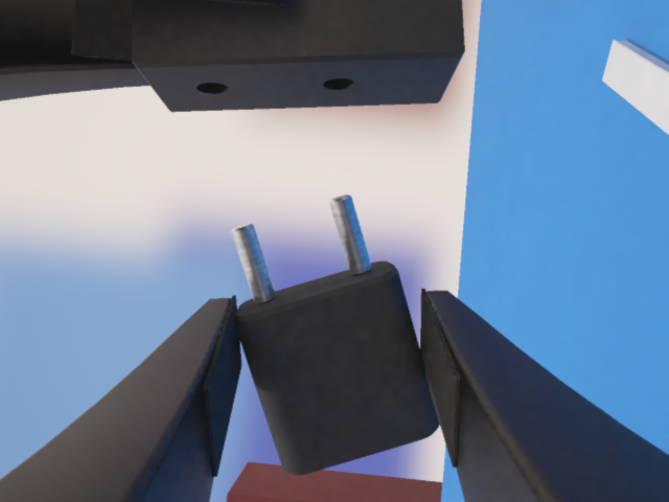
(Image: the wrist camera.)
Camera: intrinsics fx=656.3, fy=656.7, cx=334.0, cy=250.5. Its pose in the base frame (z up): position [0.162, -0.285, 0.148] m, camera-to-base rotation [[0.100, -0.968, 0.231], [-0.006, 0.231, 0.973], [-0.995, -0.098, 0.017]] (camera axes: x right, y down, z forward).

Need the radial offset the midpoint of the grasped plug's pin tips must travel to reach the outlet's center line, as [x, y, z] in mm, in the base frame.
[-3.2, -24.9, 0.0]
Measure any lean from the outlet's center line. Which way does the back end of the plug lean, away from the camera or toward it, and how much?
Away from the camera, 15.8 degrees.
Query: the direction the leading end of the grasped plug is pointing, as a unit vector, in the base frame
[0.84, -0.39, 0.37]
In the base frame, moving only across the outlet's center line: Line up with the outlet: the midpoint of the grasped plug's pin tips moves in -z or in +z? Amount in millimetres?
0.0 mm
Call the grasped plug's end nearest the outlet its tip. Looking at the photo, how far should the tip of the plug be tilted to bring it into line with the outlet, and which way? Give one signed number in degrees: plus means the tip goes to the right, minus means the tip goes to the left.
15.3°
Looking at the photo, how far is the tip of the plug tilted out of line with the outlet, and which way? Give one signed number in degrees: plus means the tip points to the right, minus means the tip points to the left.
-15.3°
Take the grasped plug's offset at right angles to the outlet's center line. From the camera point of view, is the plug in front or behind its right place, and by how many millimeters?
Behind, 25.1 mm
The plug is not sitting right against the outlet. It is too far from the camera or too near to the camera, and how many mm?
Too far from the camera, by 25.1 mm.
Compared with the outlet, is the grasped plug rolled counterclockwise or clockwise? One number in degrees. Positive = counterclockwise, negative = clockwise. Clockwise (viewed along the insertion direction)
0.0
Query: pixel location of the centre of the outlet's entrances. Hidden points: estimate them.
(275, 86)
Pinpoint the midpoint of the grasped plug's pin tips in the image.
(290, 211)
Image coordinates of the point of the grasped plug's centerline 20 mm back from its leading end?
(321, 311)
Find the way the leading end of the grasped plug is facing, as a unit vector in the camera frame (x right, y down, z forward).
[-0.28, -0.94, -0.18]
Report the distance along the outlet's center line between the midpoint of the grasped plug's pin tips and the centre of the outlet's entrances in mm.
14.8 mm
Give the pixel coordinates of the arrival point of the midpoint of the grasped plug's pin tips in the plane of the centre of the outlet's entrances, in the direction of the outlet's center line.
(288, 133)
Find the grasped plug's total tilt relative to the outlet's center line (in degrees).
21.9
